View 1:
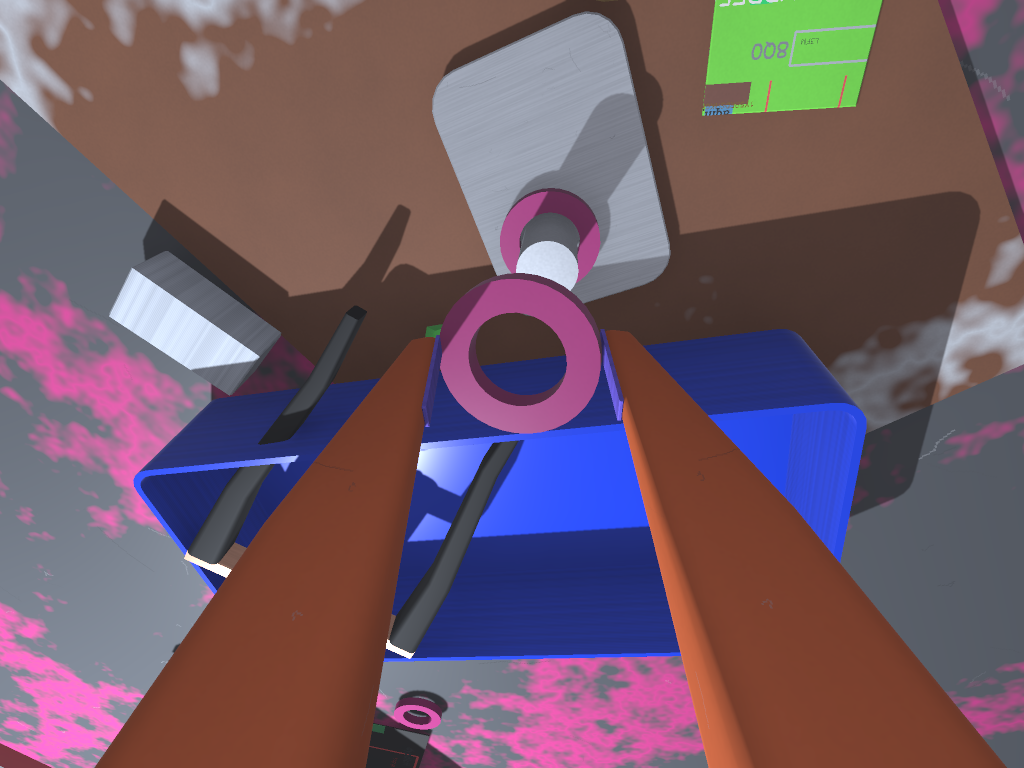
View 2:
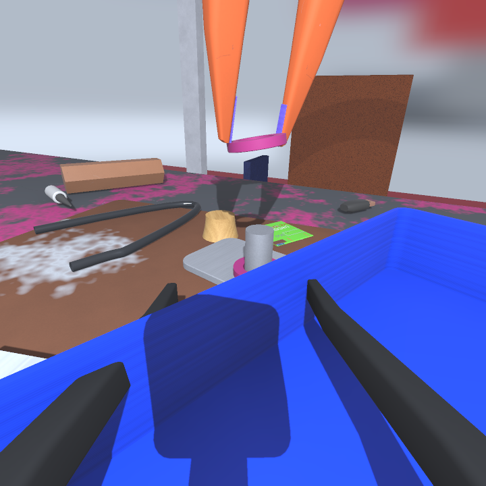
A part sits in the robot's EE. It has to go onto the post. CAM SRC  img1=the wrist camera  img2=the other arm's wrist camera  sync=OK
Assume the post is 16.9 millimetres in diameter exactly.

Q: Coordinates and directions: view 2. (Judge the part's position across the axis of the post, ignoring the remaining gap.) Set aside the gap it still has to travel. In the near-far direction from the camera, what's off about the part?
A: It's too near the camera.

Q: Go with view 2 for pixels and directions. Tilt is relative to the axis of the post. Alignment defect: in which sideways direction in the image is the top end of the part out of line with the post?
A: Left

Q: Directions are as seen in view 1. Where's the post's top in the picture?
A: [547, 271]

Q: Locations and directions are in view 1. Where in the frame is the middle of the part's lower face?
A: [521, 351]

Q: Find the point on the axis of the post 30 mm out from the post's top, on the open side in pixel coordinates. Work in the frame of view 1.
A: [542, 319]

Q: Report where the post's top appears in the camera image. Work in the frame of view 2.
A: [259, 229]

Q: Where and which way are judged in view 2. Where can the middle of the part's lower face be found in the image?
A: [257, 147]

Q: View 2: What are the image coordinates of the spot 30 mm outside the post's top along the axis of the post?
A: [262, 179]

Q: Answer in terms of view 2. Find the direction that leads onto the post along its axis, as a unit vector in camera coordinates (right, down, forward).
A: [-0.03, 0.91, 0.41]

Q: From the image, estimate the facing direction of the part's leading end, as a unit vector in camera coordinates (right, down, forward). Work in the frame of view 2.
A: [0.15, 0.92, 0.37]

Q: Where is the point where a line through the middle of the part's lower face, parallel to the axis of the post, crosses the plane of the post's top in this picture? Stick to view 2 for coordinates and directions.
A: [254, 230]

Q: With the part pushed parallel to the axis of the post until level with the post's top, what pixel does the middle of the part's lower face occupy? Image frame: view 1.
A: [534, 268]
